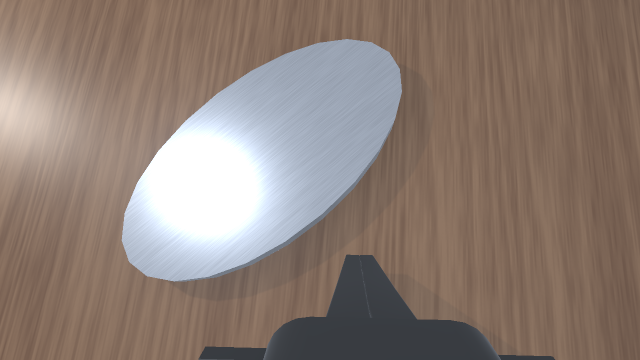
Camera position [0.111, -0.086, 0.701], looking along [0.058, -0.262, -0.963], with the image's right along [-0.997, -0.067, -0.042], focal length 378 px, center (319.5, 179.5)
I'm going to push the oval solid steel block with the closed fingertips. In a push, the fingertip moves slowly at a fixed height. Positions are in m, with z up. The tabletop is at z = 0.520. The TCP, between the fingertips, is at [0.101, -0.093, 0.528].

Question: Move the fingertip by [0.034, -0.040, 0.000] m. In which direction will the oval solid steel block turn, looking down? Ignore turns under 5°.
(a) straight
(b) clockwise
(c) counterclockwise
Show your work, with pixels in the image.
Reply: The push goes from [359, 268] to [290, 177].
In the image, it goes mostly up.
The center of mass is at [269, 154].
The push's line passes through the center of mass.
Pushing up, through the center of mass, slides it with almost no turn.
Answer: a
